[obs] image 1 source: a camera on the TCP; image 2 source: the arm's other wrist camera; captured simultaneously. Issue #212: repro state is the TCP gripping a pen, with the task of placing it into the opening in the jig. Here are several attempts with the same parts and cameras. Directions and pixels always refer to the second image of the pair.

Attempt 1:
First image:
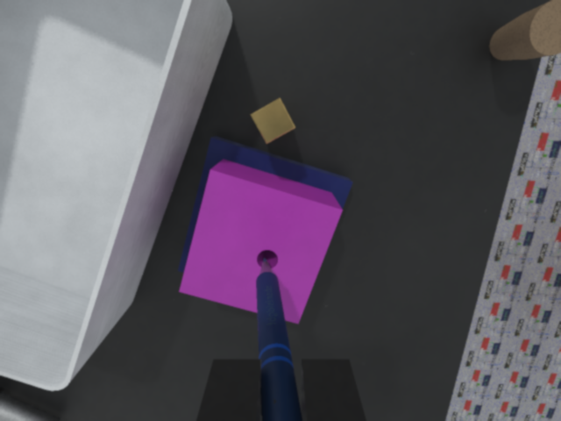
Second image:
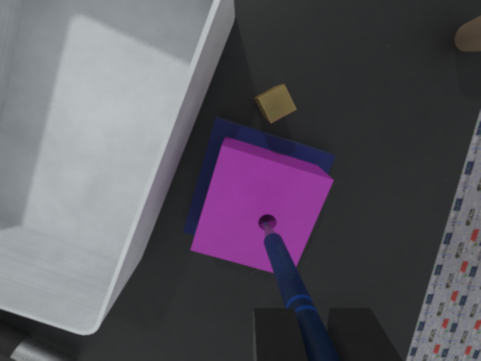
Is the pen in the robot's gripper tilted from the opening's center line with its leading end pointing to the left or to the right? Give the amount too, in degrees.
6 degrees left

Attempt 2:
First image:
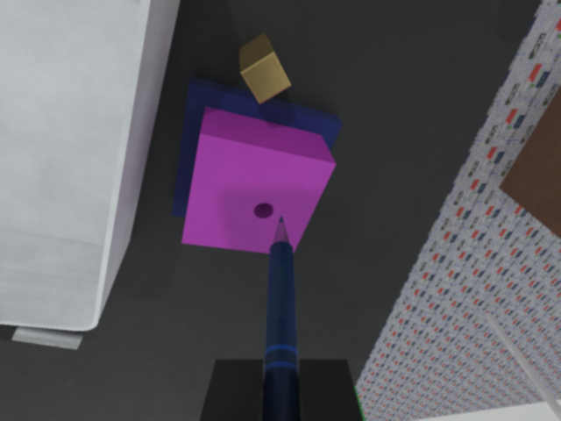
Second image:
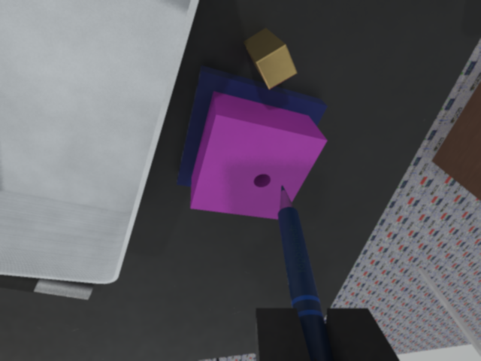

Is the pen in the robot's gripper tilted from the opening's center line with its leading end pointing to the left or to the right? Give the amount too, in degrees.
6 degrees right
